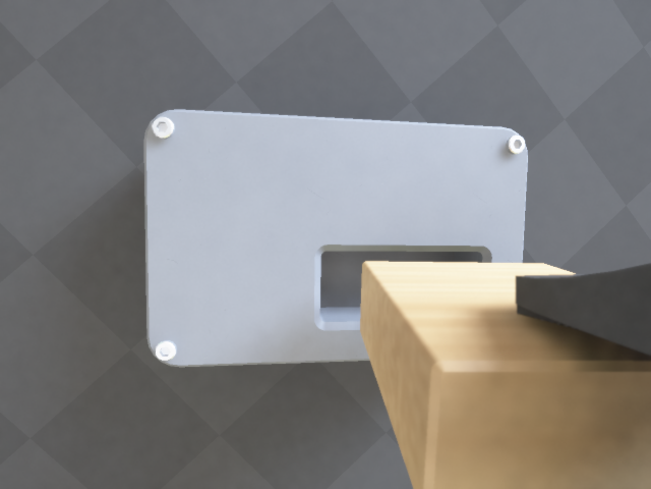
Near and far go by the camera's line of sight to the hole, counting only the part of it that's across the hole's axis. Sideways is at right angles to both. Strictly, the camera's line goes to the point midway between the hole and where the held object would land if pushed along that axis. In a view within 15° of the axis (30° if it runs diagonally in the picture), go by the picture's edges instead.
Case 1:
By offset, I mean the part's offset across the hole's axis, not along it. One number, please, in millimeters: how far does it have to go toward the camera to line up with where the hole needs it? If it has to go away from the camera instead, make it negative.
+8 mm

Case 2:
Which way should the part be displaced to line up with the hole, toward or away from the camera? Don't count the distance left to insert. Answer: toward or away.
toward

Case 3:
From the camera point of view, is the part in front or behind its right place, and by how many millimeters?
Behind, 8 mm

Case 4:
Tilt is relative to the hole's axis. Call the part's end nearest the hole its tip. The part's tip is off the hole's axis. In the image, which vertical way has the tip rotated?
Up

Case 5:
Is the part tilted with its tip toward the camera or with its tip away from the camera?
It's tilted 3° with its tip away from the camera.

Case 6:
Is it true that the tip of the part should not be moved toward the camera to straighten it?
No
